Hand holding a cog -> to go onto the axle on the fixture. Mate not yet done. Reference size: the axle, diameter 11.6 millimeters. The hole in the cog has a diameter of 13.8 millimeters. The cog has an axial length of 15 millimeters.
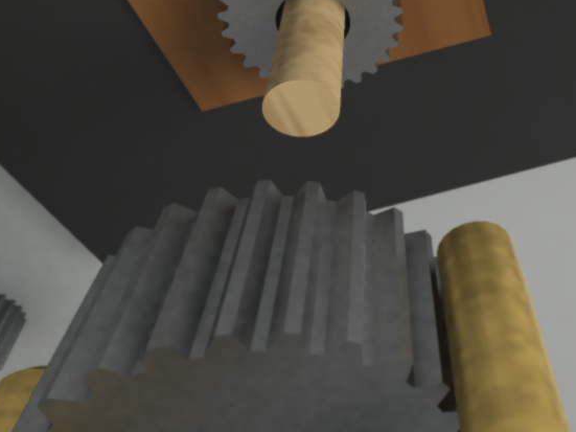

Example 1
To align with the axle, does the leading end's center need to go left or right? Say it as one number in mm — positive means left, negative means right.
1
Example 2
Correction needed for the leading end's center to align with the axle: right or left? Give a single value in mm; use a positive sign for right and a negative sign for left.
-1
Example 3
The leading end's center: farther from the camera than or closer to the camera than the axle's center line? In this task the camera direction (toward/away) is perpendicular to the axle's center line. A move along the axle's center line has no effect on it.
closer
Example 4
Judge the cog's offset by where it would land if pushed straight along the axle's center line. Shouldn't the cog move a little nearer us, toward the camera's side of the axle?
No
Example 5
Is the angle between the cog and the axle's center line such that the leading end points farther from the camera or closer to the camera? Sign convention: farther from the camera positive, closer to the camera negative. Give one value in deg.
9
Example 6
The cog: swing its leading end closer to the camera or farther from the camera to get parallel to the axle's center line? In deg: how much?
9° closer
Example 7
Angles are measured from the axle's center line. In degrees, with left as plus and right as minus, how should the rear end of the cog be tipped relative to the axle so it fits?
-2°
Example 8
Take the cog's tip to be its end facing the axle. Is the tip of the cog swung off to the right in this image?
Yes.
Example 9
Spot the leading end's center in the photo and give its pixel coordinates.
(283, 320)
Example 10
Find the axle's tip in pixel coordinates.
(301, 109)
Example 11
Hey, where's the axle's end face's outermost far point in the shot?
(298, 136)
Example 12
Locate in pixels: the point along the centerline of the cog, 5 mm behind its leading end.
(275, 369)
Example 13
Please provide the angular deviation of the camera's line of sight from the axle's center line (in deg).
42
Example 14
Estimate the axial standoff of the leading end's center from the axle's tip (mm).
36
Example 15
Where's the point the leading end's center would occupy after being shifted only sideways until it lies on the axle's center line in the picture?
(268, 350)
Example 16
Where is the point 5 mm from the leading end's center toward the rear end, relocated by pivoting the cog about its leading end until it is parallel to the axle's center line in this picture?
(277, 375)
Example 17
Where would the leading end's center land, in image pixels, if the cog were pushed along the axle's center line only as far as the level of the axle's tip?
(312, 82)
